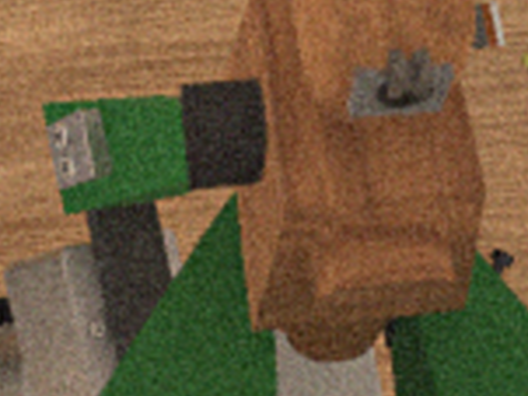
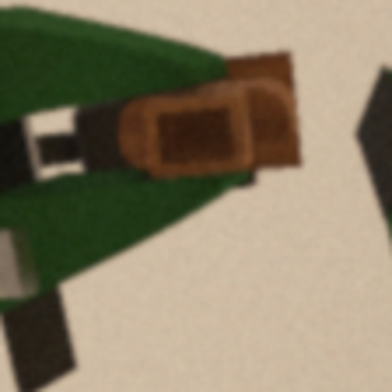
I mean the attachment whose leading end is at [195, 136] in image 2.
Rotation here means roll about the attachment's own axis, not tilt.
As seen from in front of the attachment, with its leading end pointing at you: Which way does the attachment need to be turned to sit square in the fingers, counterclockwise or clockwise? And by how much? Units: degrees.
counterclockwise, 6°
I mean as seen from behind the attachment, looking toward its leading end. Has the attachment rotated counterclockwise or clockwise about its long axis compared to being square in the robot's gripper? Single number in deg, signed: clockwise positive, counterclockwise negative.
-6
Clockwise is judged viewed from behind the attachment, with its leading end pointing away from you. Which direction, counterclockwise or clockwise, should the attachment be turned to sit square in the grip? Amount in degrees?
clockwise, 6°
